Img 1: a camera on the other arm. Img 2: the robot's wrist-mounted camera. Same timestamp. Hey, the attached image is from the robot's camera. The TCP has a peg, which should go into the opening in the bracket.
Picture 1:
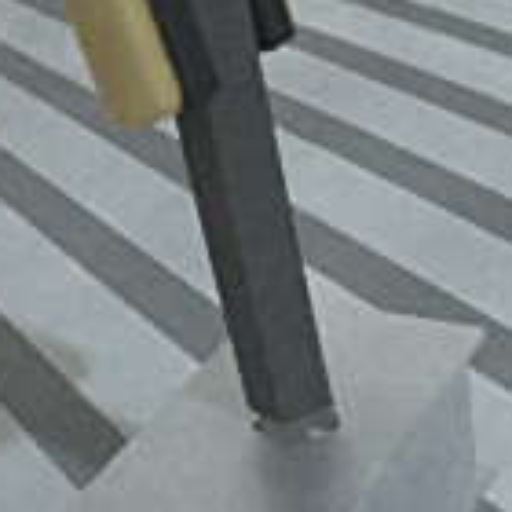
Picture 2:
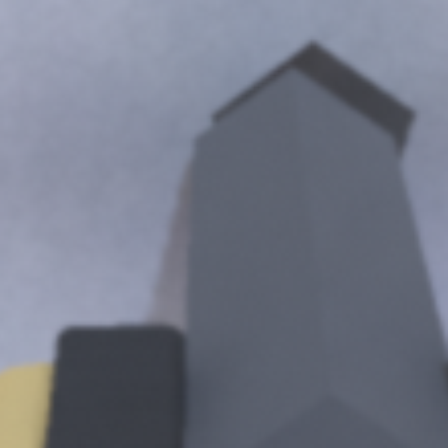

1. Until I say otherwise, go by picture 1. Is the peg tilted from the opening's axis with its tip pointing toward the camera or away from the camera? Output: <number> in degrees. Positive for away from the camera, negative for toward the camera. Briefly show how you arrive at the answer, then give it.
If it were straight, the peg would be seen about 55° from end-on
It's seen about 58° from end-on
Its tail end leans 58 - 55 = 3° away from the camera, so its tip points toward the camera
Final answer: -3
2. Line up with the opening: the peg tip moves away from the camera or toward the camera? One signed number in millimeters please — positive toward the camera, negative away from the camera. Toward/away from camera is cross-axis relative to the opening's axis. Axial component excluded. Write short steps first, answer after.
Tip at (293, 399), opening at (297, 418)
Gap along the axis ≈ 2.3 mm
Pushed straight in, it lands at (296, 411)
Its miss has a component of 7.1 px away from the camera
Scale that way ≈ 3.88 px/mm
Offset = 7.1 / 3.88 = 1.8 mm
Final answer: 1.8
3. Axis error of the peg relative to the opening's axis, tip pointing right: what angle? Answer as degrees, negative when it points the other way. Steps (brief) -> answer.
Tip at (293, 399)
50 mm back along its center line: (220, 84)
If it were straight, that would be at (239, 85)
The difference has a component of 18.1 px left
At about 7.68 px/mm, that's 18.1 / 7.68 = 2.4 mm
Its tail end leans asin(2.4 / 50) = 3° that way, so its tip points right
Final answer: 3
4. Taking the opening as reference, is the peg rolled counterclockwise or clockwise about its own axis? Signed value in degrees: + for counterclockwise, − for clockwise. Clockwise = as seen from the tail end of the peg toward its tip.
0
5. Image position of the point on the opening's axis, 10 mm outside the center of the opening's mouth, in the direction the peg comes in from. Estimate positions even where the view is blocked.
(287, 362)
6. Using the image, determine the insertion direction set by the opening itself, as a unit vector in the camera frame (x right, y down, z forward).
[0.07, 0.81, 0.59]
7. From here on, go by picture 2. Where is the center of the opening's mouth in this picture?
(314, 147)
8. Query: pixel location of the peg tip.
(293, 169)
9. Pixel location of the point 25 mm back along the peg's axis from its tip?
(303, 272)
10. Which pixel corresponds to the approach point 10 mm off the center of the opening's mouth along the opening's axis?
(319, 173)
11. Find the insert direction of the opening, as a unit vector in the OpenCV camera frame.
[0.05, -0.11, 0.99]
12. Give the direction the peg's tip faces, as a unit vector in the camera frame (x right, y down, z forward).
[0.05, -0.17, 0.98]
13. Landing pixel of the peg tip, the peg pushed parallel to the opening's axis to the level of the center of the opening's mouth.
(292, 163)
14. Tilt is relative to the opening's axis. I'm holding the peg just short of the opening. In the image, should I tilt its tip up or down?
Down
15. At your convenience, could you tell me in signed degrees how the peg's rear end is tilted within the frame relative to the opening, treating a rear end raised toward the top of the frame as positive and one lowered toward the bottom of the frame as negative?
-3°
